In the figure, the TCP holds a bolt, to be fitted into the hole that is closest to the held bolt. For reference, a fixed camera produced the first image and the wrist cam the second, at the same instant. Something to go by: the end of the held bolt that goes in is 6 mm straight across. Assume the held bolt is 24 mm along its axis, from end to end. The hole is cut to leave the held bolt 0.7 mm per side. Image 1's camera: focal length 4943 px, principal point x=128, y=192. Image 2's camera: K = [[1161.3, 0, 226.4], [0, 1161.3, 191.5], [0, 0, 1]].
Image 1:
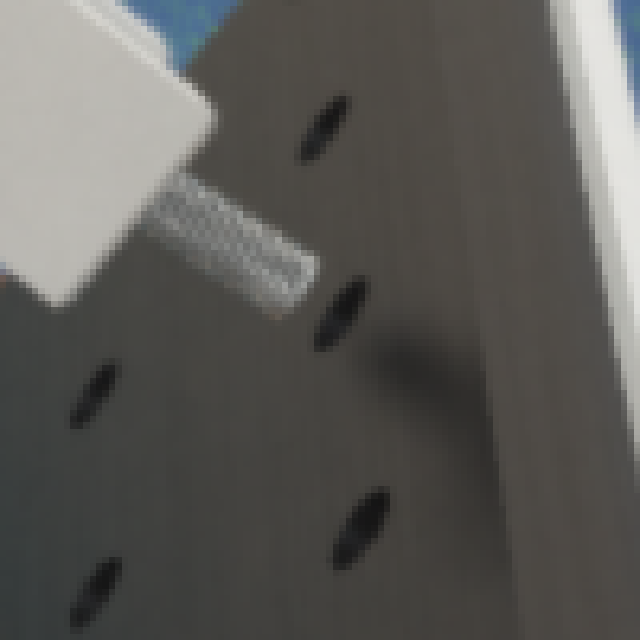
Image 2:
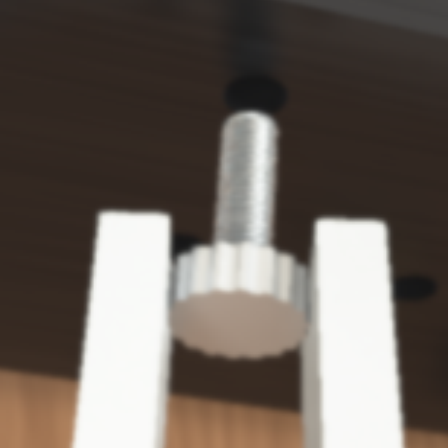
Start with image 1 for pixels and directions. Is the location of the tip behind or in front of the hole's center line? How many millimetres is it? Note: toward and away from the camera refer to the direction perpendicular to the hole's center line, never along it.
0.5 mm behind
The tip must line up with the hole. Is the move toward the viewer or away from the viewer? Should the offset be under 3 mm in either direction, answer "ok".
ok
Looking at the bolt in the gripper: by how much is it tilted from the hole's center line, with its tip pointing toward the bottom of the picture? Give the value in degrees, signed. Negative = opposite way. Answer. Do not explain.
0
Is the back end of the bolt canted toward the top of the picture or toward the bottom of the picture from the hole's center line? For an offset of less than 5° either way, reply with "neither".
neither
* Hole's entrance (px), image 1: x=340, y=314
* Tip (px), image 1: x=296, y=288
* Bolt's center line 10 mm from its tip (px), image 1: x=198, y=223
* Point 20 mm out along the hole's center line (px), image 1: x=146, y=185
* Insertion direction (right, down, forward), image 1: [0.80, 0.53, 0.28]
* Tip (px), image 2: x=250, y=128
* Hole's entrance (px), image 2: x=255, y=96
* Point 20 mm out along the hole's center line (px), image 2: x=253, y=248
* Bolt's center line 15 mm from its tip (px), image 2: x=242, y=244
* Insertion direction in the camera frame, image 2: [0.02, -0.82, 0.57]
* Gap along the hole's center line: 4.3 mm
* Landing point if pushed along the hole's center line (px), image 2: x=251, y=98
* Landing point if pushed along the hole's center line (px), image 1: x=337, y=316
